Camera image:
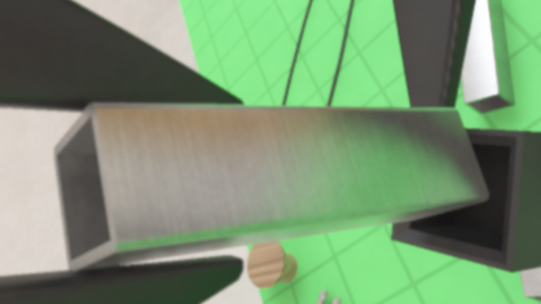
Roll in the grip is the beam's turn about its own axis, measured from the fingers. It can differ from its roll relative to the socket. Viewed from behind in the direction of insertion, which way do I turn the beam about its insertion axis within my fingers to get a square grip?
Clockwise
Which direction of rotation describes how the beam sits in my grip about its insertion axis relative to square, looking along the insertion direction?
Counterclockwise
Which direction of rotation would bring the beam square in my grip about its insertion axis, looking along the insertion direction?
Clockwise
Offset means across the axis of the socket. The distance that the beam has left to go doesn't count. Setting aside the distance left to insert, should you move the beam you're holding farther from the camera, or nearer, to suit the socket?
Nearer
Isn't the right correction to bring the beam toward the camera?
Yes
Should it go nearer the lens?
Yes
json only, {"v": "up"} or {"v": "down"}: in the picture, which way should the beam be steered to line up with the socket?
{"v": "down"}
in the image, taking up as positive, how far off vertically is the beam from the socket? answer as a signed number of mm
+6 mm
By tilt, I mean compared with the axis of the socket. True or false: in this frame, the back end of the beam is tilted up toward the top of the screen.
False
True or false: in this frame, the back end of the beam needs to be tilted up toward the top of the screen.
True
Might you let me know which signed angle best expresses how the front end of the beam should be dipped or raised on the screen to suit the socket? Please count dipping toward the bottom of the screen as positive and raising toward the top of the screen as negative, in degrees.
+2°
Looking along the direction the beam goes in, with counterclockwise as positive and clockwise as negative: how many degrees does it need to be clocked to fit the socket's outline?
-24°
